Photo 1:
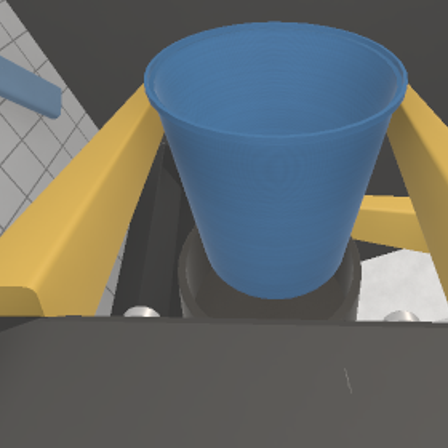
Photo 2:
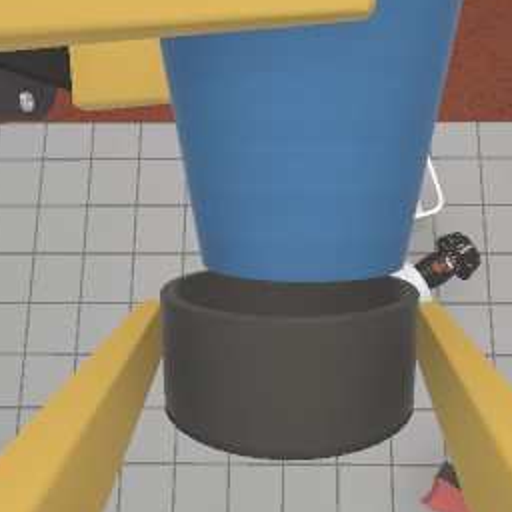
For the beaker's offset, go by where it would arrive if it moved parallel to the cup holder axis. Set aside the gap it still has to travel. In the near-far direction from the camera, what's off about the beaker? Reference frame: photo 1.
It's too far from the camera.
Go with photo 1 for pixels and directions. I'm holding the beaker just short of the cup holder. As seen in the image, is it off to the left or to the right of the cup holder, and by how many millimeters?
To the right, 2.0 mm
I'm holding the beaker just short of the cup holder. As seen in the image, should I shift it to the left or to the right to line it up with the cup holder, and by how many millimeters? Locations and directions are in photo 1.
To the left, 2.0 mm
